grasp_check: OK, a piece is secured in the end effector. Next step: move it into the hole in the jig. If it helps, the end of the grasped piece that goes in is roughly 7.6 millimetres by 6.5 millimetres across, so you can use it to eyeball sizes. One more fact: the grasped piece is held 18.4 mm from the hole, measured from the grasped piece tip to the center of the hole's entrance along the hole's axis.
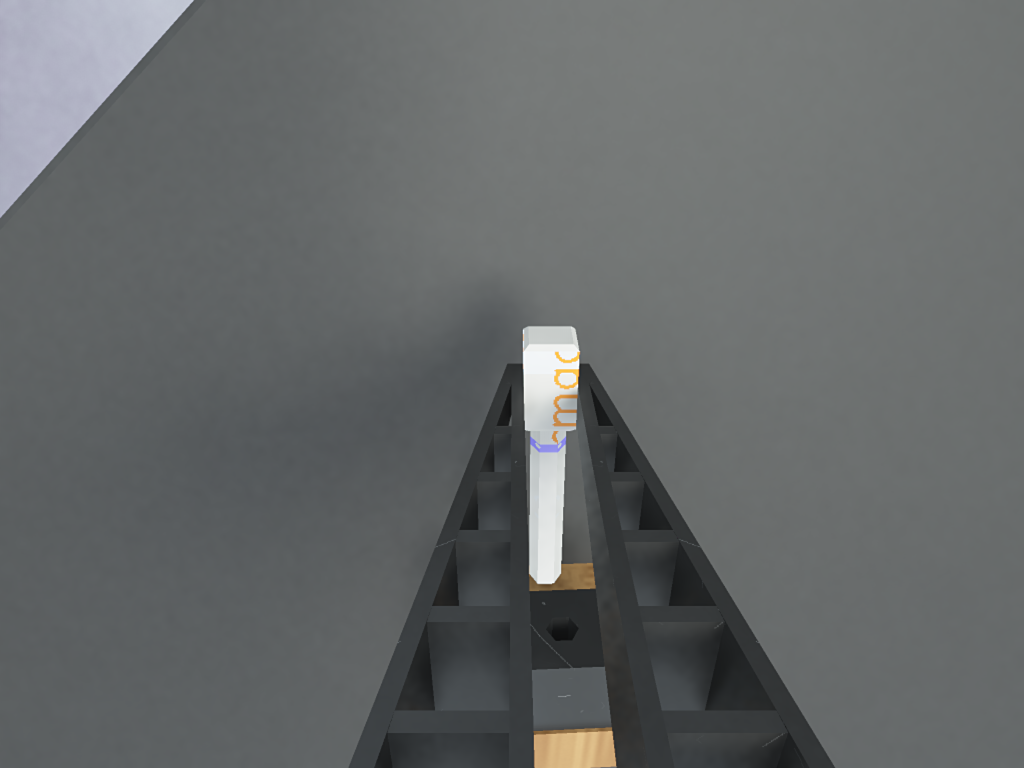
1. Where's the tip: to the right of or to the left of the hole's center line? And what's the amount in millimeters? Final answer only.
5 mm left
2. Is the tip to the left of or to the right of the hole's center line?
left
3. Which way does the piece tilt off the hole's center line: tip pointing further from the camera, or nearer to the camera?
nearer
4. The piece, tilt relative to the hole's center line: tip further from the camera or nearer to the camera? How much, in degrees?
2° nearer
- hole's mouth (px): [562, 628]
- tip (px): [545, 573]
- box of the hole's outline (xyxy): [546, 617, 578, 640]
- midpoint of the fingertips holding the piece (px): [547, 375]
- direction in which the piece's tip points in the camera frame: [0.00, 0.88, 0.48]
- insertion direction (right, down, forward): [0.00, 0.86, 0.51]
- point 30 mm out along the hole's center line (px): [566, 539]
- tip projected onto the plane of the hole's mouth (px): [543, 625]
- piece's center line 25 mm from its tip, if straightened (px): [547, 491]
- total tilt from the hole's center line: 2°
